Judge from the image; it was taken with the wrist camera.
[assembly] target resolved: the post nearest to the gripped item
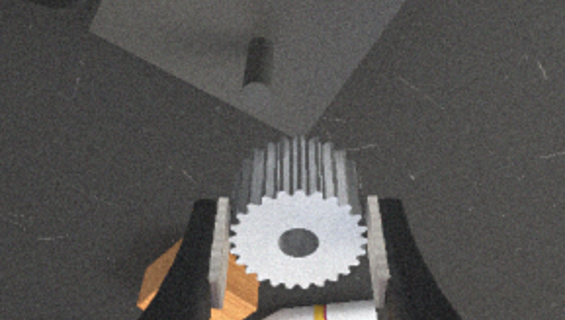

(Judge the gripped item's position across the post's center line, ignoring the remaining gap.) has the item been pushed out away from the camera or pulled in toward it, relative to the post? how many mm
pulled in toward the camera, 1.2 mm
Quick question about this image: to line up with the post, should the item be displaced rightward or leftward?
It should be displaced leftward.
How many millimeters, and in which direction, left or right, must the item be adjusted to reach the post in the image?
11.6 mm, left
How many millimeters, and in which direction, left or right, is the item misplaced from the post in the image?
11.6 mm, right
